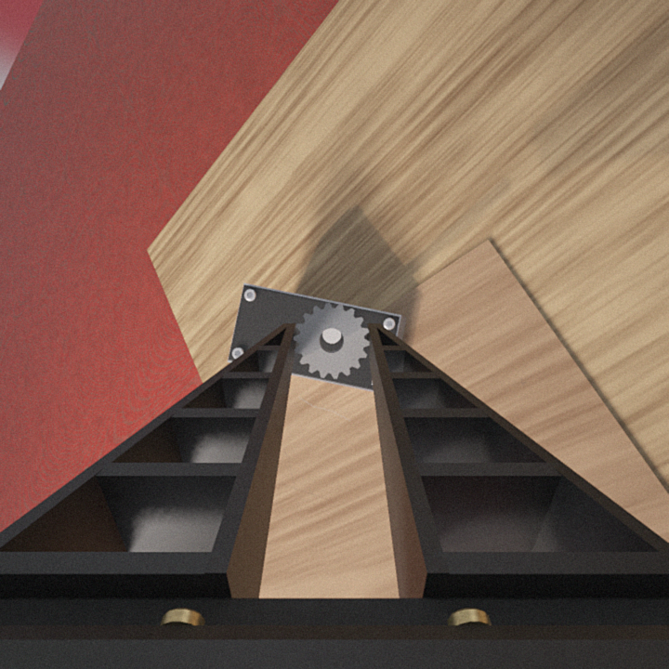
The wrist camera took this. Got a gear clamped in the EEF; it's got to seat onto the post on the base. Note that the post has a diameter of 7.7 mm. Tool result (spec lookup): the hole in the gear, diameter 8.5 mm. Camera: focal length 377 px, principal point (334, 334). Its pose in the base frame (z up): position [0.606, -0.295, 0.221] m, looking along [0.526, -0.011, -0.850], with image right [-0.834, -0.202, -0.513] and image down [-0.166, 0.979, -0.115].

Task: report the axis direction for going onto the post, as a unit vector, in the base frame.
[0.52, 0.00, -0.85]

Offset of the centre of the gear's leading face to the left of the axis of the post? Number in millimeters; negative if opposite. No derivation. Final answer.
0

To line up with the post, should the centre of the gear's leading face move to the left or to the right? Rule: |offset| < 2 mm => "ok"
ok

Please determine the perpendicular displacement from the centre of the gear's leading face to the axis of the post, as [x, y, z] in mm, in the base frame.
[0.4, -2.2, 0.3]

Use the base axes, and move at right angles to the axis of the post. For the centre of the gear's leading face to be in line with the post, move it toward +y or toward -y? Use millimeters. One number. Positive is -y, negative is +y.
2

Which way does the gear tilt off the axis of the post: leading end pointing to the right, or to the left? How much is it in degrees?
0°

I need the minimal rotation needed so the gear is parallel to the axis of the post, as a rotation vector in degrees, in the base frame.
[2, 1, 1]

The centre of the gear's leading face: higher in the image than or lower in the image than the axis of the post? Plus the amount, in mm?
Lower, 2 mm

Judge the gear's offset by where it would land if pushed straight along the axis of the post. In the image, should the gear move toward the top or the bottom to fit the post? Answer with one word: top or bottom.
top
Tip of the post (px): (331, 334)
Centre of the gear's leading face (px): (331, 339)
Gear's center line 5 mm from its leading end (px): (331, 340)

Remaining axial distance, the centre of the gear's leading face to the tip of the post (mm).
Unclear when looking along the axis: roughly 8 to 25 mm. A look from the side would settle it.
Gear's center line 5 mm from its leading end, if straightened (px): (331, 339)
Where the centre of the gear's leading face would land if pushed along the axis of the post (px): (332, 339)
